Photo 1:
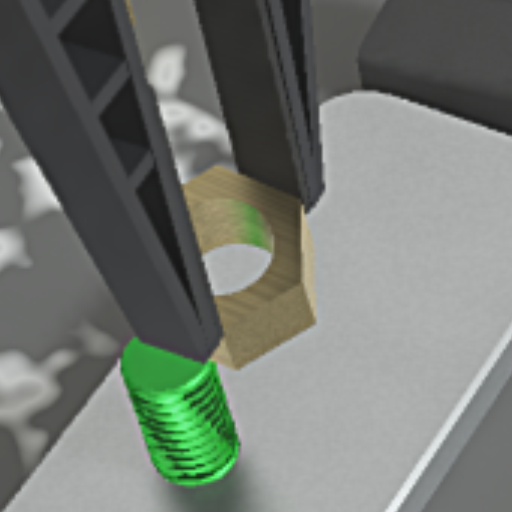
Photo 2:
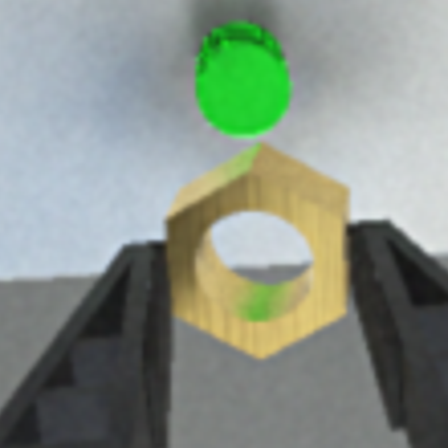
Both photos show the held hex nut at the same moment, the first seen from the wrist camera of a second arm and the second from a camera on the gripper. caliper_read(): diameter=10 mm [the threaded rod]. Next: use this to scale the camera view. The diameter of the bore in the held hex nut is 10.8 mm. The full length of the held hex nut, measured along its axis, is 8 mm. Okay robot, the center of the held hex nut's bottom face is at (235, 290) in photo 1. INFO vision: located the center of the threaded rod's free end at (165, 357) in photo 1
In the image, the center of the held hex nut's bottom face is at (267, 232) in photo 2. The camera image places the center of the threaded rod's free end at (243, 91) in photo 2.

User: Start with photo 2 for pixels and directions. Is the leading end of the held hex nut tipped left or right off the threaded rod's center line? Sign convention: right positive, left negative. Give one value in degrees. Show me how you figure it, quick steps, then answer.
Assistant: Leading end at (267, 232)
10 mm back along its center line: (252, 273)
If it were straight, that would be at (271, 263)
The difference has a component of 19.2 px left
At about 11.22 px/mm, that's 19.2 / 11.22 = 1.7 mm
Its tail end leans asin(1.7 / 10) = 10° that way, so its leading end points right
So: 10
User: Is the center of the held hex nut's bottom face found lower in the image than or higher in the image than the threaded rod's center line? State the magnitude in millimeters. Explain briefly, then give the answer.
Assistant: Leading end at (267, 232), threaded rod at (243, 91)
Gap along the axis ≈ 14.4 mm
Pushed straight on, it lands at (261, 194)
Its miss has a component of 102.7 px down in the image
Scale that way ≈ 9.52 px/mm
Offset = 102.7 / 9.52 = 10.8 mm
So: lower, 10.8 mm
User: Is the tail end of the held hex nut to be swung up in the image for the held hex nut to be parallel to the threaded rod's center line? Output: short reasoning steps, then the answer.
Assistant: Leading end at (267, 232)
10 mm back along its center line: (252, 273)
If it were straight, that would be at (271, 263)
The difference has a component of 10.8 px down in the image
At about 10.71 px/mm, that's 10.8 / 10.71 = 1.0 mm
Its tail end leans asin(1.0 / 10) = 6° that way, so its leading end points up in the image
So: yes
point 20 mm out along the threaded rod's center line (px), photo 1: (123, 226)
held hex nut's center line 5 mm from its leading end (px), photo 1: (225, 265)
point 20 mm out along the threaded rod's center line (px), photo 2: (249, 134)
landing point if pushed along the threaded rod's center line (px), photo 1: (260, 382)
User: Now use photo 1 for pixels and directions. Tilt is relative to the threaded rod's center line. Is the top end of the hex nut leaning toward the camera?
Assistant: Yes
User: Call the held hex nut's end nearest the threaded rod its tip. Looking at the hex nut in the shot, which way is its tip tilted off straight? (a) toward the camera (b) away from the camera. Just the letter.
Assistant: b
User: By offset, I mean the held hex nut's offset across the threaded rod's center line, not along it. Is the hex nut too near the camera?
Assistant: Yes
